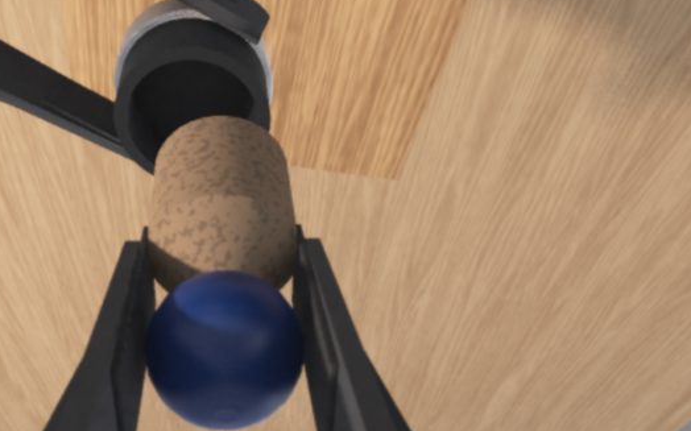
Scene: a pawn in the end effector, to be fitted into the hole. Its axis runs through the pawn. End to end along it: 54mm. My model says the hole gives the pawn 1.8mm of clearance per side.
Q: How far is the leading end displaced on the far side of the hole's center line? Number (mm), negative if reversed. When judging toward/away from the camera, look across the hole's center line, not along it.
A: -3.2
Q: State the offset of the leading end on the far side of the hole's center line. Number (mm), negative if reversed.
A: -3.2
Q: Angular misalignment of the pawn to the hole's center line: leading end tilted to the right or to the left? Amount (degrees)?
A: 0°
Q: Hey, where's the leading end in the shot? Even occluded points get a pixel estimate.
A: (221, 173)
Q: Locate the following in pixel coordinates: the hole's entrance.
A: (193, 122)
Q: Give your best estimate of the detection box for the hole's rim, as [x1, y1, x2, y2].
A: [126, 59, 258, 176]
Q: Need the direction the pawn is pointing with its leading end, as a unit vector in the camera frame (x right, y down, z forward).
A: [-0.05, -0.69, 0.72]
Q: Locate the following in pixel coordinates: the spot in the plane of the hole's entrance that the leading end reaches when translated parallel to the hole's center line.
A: (220, 110)
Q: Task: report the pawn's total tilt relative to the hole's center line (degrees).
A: 0°
